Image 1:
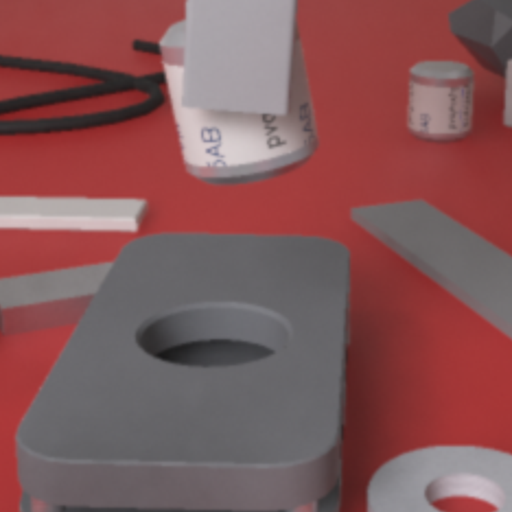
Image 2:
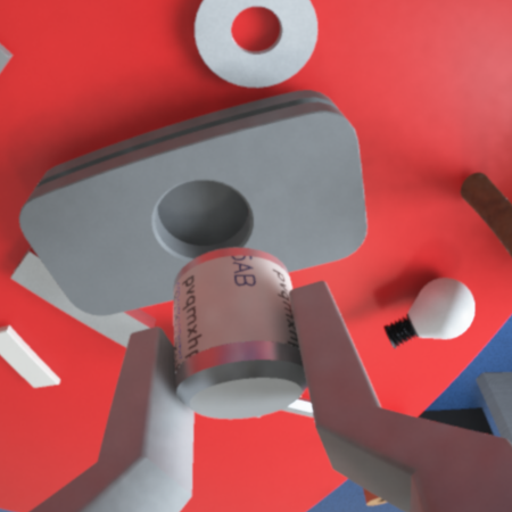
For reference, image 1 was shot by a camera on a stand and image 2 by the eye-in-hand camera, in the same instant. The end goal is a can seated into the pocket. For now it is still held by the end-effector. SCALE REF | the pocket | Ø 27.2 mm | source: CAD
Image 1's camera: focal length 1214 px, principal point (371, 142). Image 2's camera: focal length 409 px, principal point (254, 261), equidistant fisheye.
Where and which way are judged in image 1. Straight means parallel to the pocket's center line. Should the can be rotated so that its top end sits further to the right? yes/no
yes

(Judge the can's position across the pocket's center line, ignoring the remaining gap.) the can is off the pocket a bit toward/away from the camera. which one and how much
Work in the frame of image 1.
toward, 10.1 mm
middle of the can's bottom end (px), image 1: (255, 166)
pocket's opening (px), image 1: (214, 332)
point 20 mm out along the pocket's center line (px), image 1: (213, 229)
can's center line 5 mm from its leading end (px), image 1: (249, 138)
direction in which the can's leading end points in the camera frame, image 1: [0.16, 0.95, 0.26]
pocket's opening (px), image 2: (202, 224)
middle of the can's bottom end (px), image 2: (230, 278)
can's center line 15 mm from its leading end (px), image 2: (238, 345)
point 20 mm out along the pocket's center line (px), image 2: (201, 271)
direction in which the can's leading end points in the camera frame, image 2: [-0.13, -0.76, 0.63]
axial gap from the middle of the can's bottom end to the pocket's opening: 34.8 mm
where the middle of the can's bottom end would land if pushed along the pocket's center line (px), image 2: (225, 190)
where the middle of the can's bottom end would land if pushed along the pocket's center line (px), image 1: (255, 355)

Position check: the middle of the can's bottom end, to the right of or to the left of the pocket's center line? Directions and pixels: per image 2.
right

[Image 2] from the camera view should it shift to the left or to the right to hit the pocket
to the left

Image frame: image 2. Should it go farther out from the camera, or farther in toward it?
Farther out from the camera, 10.7 mm.

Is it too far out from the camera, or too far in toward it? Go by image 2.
Too far in toward the camera, 10.7 mm.
